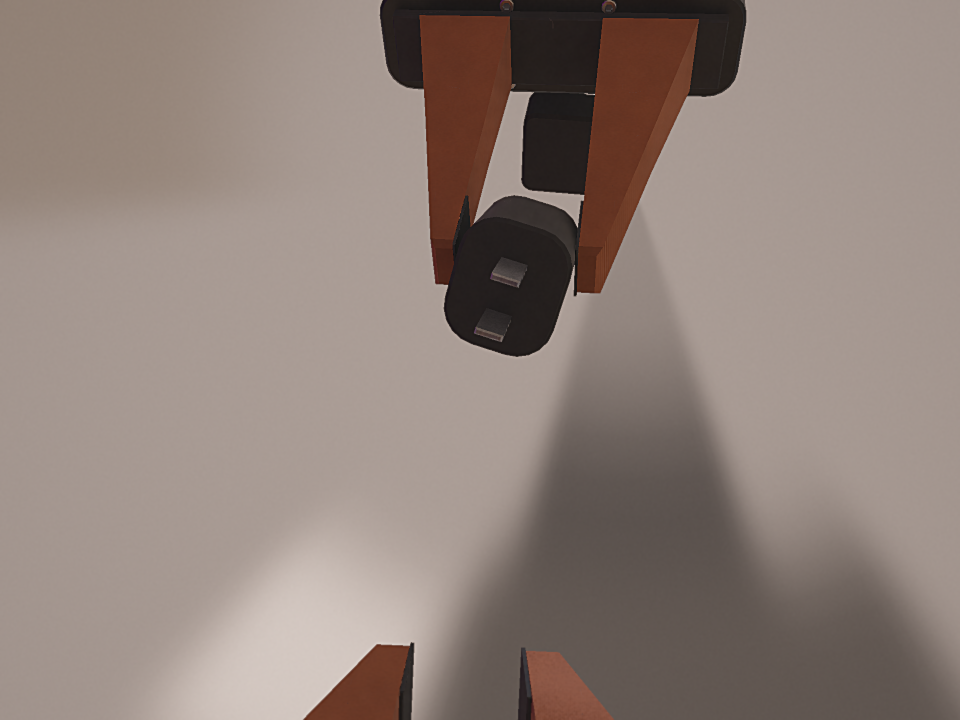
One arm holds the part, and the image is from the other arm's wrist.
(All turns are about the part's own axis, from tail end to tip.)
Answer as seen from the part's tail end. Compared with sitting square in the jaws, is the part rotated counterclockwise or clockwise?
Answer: Counterclockwise

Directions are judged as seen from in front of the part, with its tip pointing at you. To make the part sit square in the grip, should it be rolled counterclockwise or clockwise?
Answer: Counterclockwise
